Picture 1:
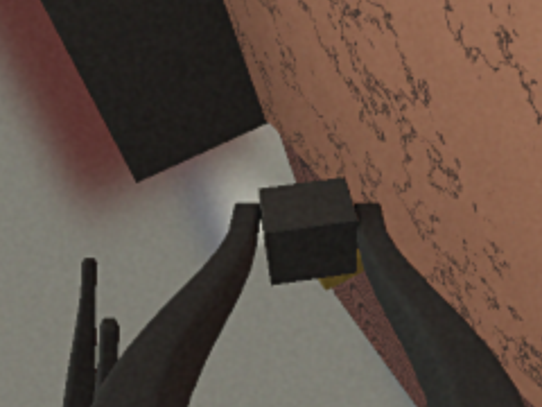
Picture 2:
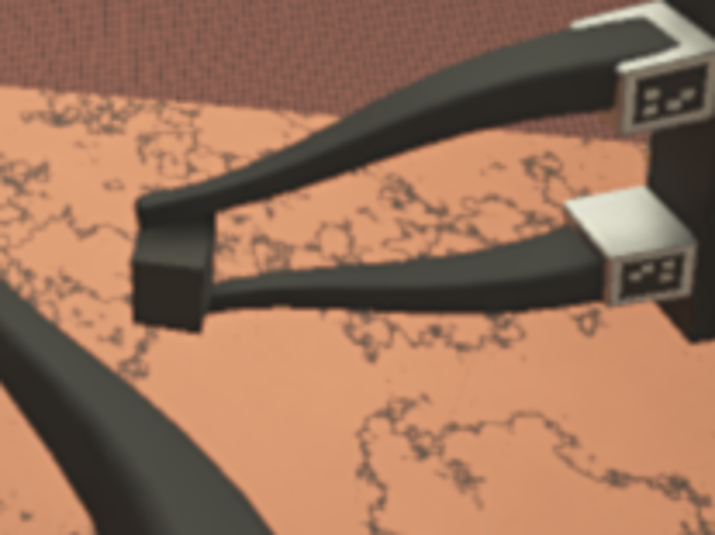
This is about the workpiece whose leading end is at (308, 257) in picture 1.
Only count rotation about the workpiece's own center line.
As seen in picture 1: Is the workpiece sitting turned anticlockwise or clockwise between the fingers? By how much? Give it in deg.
anticlockwise, 10°

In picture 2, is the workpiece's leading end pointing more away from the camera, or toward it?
toward
